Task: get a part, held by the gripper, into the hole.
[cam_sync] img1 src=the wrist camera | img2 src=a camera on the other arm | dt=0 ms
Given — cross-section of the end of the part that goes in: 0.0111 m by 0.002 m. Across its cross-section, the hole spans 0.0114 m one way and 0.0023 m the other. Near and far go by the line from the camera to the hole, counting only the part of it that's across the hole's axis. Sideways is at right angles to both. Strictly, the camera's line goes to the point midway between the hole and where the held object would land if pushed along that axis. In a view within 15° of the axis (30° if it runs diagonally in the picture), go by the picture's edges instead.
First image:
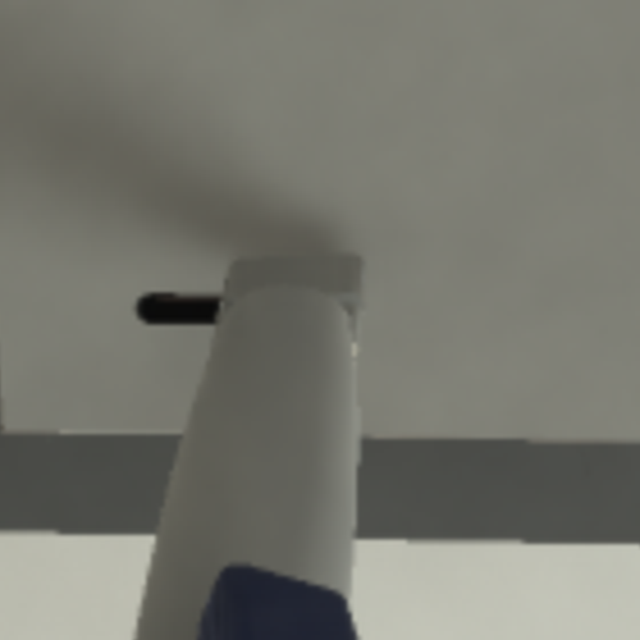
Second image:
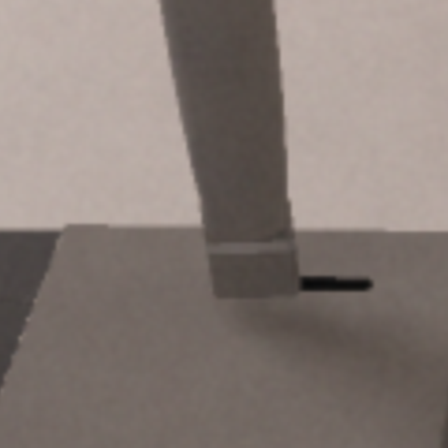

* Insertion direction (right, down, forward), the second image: [0.06, 0.82, 0.57]
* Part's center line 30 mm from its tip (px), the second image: (227, 74)
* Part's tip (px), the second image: (257, 294)
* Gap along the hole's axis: 2.0 mm
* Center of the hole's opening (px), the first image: (207, 309)
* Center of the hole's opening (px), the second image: (326, 284)
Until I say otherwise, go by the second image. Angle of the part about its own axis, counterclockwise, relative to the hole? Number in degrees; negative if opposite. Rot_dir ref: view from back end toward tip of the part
3
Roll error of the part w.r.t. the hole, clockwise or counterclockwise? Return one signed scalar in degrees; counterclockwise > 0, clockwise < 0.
3
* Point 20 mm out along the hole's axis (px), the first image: (163, 408)
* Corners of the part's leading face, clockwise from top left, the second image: (217, 291), (299, 288), (297, 296), (214, 299)
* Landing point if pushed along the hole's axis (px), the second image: (259, 306)
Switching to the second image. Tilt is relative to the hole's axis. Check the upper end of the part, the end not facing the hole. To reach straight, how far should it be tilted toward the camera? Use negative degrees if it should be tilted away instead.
10°
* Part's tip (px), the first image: (297, 265)
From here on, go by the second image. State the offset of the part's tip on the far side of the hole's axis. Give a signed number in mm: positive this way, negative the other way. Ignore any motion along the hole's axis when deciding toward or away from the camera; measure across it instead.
-2.5
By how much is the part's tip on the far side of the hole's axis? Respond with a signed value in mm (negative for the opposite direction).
-2.5
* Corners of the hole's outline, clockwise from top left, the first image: (138, 295), (274, 296), (276, 323), (139, 322)
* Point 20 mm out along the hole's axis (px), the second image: (310, 156)
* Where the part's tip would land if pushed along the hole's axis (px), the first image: (300, 257)
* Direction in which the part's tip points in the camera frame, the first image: [0.07, -0.45, 0.89]
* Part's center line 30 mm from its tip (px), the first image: (263, 485)
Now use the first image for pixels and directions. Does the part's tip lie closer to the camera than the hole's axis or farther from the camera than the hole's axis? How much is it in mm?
Closer, 7.2 mm
